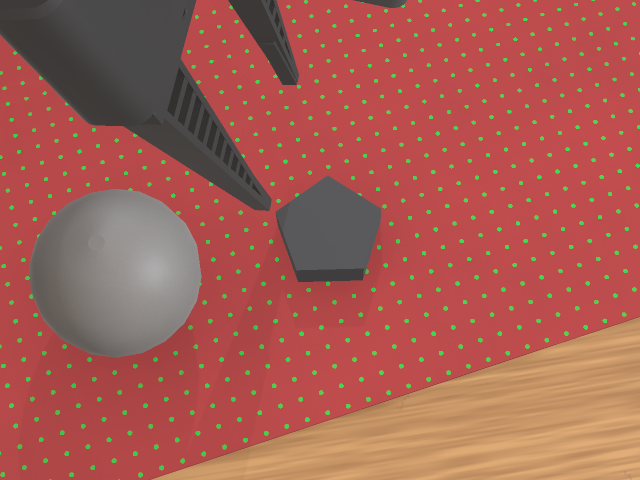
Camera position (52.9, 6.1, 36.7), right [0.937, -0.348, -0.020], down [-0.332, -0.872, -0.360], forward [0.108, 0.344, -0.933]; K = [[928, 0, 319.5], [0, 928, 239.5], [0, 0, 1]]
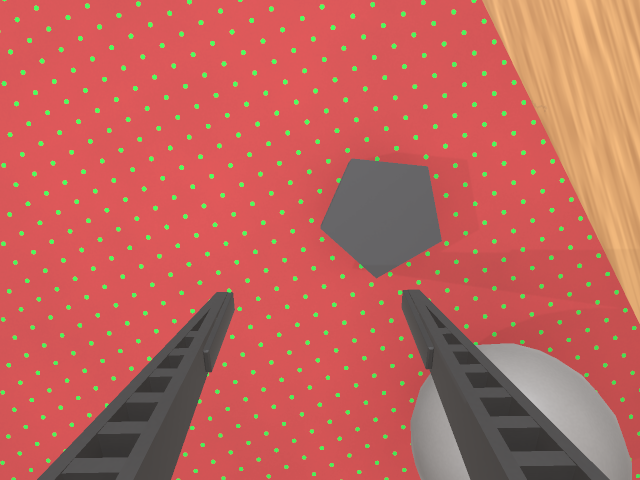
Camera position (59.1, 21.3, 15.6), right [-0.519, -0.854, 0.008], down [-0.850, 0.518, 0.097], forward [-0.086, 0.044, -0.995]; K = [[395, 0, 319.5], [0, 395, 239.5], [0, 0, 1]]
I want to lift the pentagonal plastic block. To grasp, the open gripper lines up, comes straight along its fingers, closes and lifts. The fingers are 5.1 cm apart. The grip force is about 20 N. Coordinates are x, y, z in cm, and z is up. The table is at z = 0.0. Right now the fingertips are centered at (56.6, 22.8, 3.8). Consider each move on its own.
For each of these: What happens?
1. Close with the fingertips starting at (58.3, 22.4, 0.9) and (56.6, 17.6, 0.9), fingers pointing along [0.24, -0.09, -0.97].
It's held firmly, and lifts cleanly.
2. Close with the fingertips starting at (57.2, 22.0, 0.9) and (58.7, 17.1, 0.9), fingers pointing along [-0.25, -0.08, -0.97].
It's held firmly, and lifts cleanly.
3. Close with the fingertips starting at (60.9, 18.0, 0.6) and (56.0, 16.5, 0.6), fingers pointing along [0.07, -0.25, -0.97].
It slips out as the fingers close.
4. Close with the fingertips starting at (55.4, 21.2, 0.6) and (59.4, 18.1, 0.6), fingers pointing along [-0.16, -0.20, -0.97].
It's held firmly, and lifts cleanly.
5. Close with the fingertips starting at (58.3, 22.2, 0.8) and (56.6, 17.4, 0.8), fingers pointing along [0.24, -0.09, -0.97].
It's held firmly, and lifts cleanly.
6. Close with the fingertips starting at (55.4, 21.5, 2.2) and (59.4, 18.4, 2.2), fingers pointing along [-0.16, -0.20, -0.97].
The fingers miss it, and close on air.
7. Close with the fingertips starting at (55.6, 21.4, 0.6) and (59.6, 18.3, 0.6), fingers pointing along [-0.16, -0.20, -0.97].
It's held firmly, and lifts cleanly.
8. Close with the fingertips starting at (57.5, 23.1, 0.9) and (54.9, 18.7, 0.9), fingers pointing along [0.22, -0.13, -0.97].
It slips out as the fingers close.
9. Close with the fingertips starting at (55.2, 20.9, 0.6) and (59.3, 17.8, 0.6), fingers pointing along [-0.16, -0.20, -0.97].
It's held firmly, and lifts cleanly.
